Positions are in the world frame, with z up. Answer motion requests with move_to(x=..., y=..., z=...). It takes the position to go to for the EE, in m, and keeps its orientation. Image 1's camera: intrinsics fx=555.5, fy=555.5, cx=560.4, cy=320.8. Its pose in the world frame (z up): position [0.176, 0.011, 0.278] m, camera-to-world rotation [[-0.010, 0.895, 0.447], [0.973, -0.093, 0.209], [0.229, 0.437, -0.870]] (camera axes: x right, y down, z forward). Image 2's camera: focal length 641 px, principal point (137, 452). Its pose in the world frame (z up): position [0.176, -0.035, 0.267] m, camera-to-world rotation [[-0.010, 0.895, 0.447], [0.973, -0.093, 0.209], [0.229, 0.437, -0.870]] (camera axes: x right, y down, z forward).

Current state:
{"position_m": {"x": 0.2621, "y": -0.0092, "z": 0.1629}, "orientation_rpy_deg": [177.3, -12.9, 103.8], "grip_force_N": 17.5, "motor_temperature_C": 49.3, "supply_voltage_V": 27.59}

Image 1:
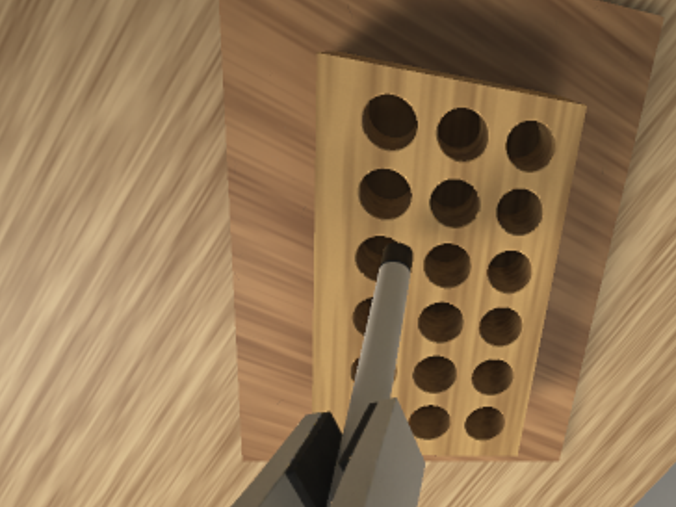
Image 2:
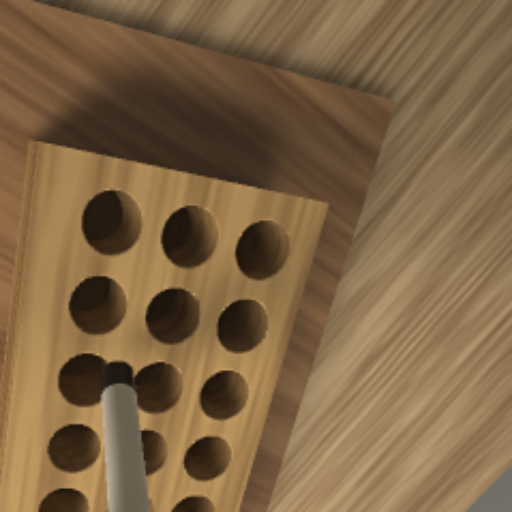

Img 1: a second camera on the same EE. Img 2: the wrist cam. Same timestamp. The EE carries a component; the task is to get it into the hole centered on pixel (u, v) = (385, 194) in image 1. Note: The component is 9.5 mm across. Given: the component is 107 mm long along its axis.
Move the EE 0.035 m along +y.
move_to(x=0.2621, y=0.0258, z=0.1629)

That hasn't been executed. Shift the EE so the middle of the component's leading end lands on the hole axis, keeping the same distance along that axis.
move_to(x=0.2462, y=-0.0119, z=0.1629)

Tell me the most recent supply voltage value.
27.59 V
